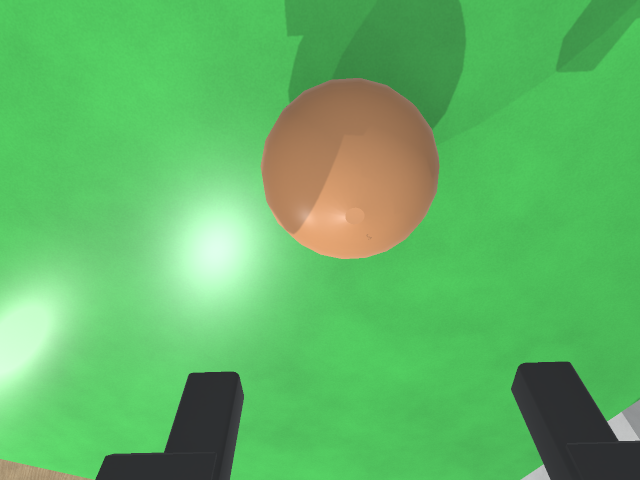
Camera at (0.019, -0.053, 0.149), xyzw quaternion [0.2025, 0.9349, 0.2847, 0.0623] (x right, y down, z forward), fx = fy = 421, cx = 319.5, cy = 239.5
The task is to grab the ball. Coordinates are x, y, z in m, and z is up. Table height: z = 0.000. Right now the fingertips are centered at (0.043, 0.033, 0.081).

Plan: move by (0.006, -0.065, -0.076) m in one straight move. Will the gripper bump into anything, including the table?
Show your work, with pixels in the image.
Path of the gripper's tip: (376, 381) to (264, 72)
Height above the table: 0.081 m to 0.005 m
After 0.052 m, a finger hits the ball at (430, 199).
Answer: Yes
